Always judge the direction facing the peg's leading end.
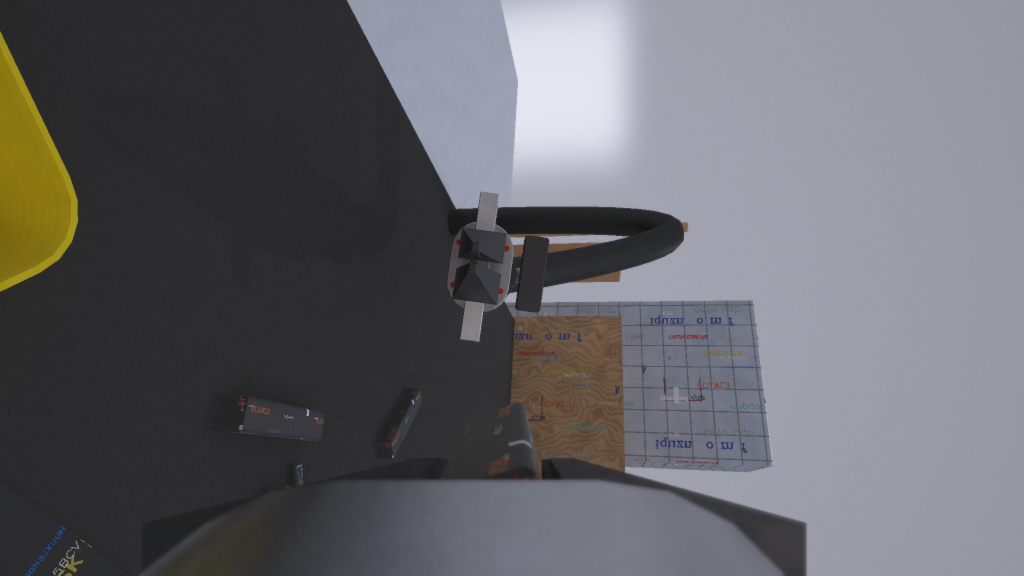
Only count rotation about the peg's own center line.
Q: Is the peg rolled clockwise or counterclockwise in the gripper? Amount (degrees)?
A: 15° clockwise
